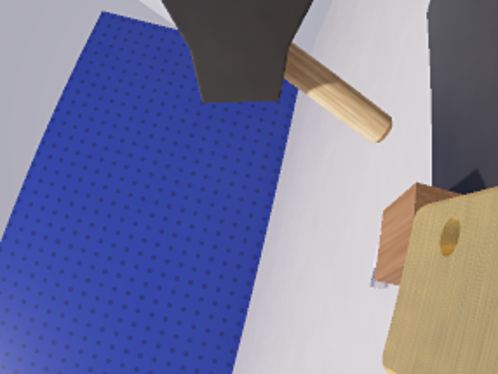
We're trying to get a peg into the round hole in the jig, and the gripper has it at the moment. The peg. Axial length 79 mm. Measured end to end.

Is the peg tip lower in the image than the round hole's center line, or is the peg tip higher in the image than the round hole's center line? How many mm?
Higher, 19.5 mm

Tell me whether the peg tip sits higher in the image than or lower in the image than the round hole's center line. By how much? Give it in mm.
Higher, 19.5 mm

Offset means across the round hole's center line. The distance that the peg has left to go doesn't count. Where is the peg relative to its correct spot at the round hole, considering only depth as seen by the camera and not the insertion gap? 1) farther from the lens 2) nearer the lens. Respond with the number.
1

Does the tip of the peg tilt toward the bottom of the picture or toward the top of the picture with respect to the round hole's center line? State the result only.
Down

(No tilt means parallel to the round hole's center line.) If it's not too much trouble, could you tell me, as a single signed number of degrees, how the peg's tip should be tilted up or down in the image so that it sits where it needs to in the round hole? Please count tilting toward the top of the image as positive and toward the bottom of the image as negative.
+20°

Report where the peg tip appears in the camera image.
(385, 133)

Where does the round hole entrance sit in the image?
(449, 236)

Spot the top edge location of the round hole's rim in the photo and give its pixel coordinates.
(455, 216)

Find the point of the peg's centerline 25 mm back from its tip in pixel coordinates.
(304, 72)

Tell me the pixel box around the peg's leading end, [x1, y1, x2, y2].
[378, 124, 392, 142]

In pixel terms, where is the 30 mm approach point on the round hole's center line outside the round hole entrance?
(328, 205)

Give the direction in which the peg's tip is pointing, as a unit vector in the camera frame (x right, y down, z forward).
[0.81, 0.59, 0.04]

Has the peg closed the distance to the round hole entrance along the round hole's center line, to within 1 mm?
No

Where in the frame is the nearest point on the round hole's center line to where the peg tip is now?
(380, 219)

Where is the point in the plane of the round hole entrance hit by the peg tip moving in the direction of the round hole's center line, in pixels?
(447, 151)

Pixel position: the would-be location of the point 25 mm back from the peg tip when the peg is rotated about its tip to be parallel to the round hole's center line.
(288, 105)

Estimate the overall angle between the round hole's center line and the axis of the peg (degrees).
20 degrees
